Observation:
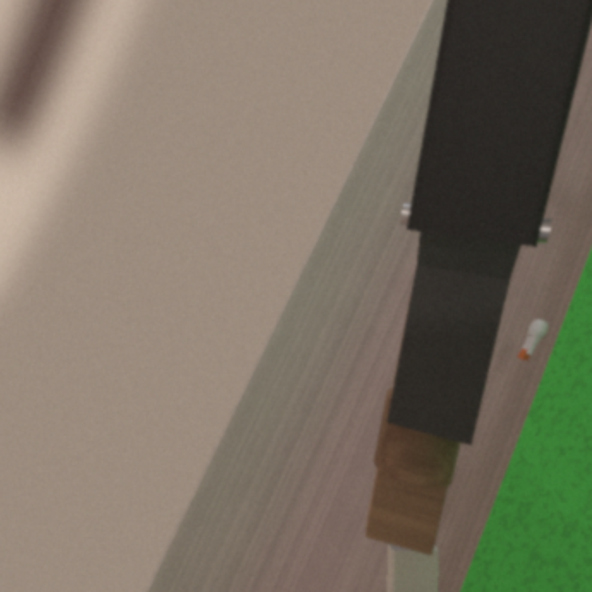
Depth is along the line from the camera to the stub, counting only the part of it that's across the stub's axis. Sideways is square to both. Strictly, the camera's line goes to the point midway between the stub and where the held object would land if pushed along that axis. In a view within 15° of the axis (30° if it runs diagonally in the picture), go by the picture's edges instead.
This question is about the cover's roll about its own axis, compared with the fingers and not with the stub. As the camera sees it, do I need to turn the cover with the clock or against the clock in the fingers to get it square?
with

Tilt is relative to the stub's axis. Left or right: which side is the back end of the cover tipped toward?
Right

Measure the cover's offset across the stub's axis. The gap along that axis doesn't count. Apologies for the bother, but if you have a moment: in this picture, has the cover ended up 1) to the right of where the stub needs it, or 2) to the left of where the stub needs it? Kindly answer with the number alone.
2

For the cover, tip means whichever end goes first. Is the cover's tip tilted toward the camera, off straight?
No.

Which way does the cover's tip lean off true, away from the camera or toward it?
Away

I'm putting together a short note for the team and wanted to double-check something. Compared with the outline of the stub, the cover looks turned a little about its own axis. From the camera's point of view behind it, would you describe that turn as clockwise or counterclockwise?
Clockwise
